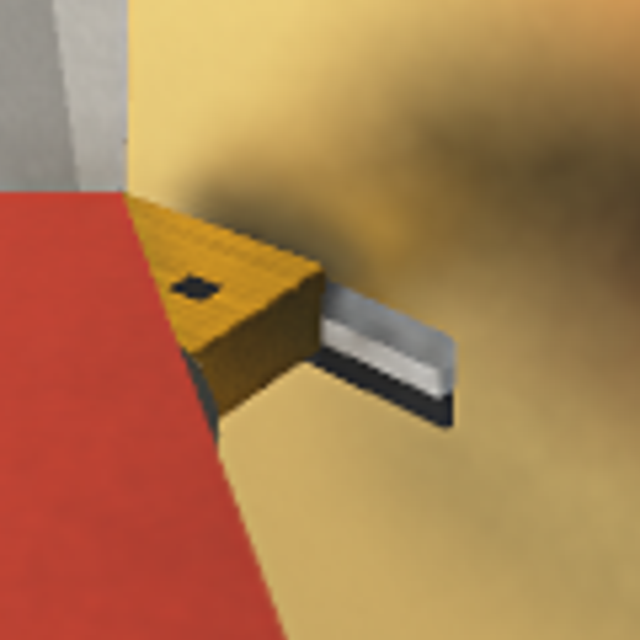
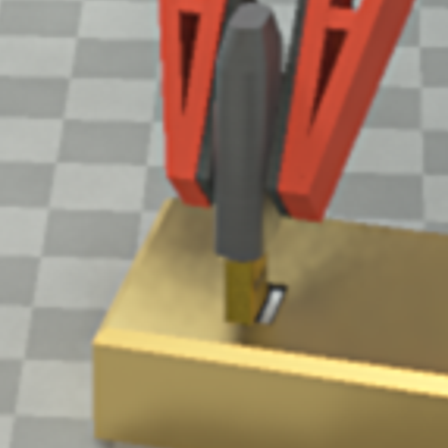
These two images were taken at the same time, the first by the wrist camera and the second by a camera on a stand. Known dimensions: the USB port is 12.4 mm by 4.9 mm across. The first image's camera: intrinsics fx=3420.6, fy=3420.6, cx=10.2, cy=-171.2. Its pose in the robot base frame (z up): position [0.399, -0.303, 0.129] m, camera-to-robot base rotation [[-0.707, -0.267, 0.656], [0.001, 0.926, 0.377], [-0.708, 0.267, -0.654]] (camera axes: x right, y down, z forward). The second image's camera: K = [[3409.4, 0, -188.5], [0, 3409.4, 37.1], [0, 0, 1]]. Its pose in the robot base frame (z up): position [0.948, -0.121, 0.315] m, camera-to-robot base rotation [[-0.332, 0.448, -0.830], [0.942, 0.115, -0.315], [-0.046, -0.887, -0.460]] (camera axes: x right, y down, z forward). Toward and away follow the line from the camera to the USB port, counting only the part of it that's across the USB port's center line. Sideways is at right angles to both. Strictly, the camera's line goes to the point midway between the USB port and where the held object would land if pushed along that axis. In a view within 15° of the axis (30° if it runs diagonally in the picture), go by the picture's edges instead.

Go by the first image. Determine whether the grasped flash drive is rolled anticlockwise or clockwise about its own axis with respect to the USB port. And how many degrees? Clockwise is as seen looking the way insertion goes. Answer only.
0.1 deg clockwise

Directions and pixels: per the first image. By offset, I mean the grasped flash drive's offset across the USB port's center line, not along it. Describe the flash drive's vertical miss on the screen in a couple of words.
Too far up

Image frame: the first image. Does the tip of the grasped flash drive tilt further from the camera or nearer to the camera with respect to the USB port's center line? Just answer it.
further

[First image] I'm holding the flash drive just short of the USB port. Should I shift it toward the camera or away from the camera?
I should shift it toward the camera.

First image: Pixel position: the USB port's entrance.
(348, 336)

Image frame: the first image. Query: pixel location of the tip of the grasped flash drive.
(219, 267)

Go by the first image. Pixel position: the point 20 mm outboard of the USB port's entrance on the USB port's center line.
(45, 507)

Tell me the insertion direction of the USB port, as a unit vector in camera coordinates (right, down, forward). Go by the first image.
[0.71, -0.27, 0.65]

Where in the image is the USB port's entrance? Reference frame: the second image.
(265, 302)

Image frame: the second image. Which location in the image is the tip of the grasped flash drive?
(245, 309)

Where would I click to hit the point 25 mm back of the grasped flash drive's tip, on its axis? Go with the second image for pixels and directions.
(248, 165)

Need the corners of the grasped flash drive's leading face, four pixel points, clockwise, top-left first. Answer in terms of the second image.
(240, 292), (267, 295), (250, 326), (222, 323)

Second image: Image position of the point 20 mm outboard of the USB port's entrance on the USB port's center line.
(267, 195)

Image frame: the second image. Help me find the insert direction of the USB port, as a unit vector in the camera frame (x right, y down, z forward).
[0.05, 0.89, 0.46]

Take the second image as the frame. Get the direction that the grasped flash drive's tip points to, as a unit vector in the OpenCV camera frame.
[0.03, 0.93, 0.35]

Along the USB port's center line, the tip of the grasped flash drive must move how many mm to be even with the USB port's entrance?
2 mm

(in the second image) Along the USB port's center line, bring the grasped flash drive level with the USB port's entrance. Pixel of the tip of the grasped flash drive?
(245, 320)

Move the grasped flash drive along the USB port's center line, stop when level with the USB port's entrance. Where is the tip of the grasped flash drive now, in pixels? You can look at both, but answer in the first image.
(248, 252)

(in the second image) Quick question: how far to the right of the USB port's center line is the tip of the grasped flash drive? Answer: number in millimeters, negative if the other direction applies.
-3

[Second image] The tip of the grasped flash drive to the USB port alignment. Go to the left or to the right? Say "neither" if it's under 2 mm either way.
right
